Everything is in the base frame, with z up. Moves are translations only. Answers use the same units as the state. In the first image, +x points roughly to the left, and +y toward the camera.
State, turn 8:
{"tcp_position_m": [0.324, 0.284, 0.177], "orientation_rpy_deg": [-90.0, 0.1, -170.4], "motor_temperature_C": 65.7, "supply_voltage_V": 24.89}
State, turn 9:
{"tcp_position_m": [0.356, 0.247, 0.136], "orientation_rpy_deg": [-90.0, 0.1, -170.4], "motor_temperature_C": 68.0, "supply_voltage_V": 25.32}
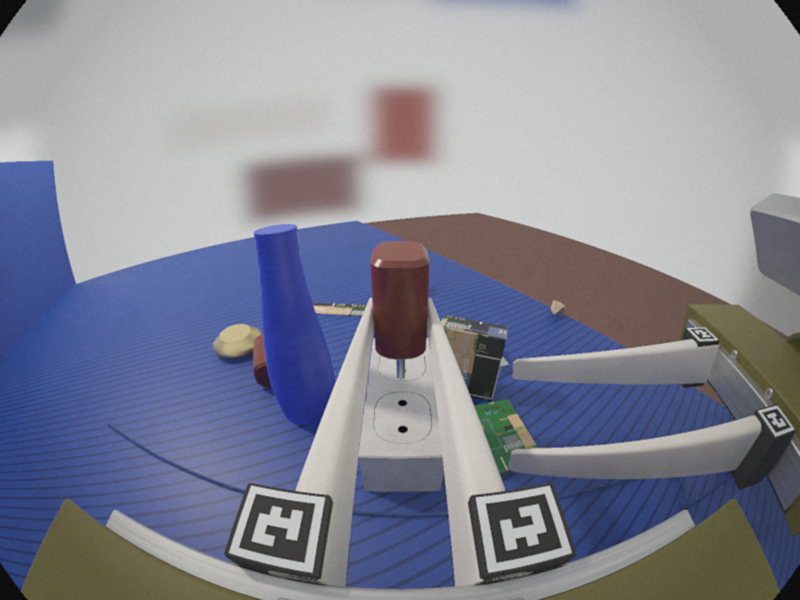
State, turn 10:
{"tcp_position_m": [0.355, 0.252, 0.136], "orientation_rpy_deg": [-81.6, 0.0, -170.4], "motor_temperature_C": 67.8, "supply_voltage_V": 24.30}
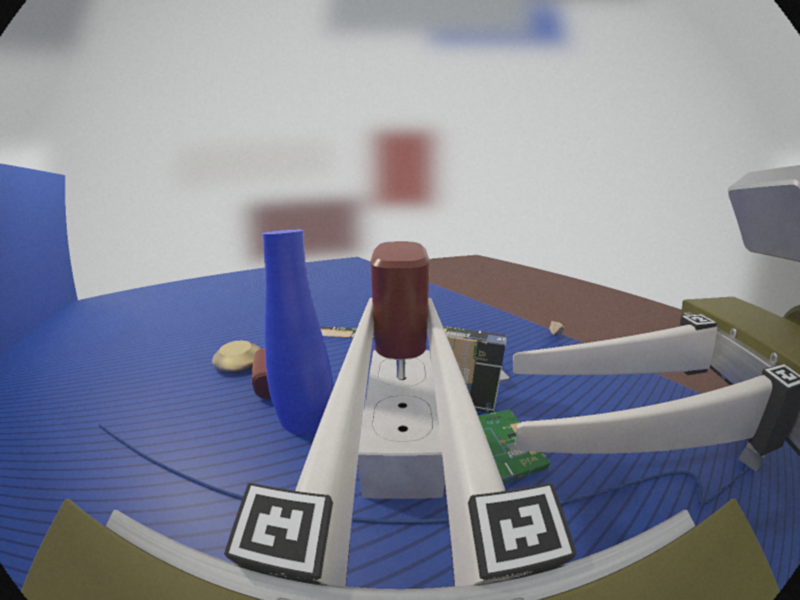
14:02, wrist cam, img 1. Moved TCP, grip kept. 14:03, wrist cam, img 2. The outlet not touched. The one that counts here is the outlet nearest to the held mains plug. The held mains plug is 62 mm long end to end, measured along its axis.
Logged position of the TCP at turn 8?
[0.324, 0.284, 0.177]
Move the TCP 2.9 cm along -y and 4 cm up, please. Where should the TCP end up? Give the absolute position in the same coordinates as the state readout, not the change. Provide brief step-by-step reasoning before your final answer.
Now at [0.355, 0.252, 0.136]
Move by [0.000, -0.029, 0.040]
x: 0.355 + 0.000 = 0.355
y: 0.252 - 0.029 = 0.223
z: 0.136 + 0.040 = 0.176
=> [0.355, 0.223, 0.176]
